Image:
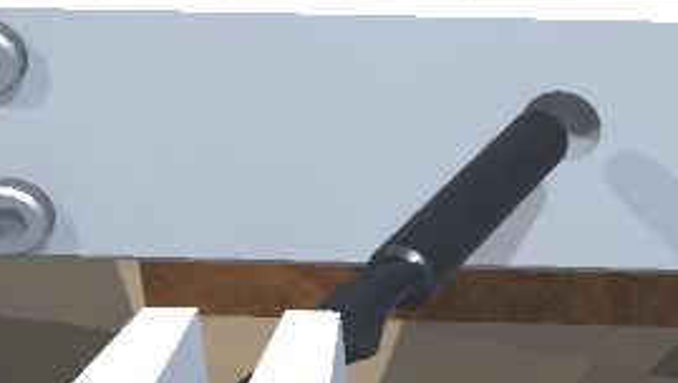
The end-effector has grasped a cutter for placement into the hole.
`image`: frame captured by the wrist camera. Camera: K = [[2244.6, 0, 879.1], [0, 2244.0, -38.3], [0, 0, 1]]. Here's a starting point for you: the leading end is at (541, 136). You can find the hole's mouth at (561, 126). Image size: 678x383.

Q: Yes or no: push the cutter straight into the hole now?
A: No. Tilt the cutter's tail end 13° to the right and 4° further from the camera, pivoting on its leading end. Shift the cutter 0.001 m to the right and 0.002 m further from the camera. Then guide it straight in.
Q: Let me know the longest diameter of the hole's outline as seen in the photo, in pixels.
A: 81
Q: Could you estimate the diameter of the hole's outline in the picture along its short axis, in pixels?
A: 69
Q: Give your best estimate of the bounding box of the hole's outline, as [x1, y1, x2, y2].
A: [521, 91, 601, 161]
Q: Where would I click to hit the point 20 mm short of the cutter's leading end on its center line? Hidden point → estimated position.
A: (437, 240)
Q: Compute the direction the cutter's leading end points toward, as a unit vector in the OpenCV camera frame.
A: [0.22, -0.29, 0.93]
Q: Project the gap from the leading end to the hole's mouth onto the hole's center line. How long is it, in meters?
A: 0.006 m
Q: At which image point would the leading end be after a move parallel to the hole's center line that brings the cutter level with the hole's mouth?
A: (552, 101)
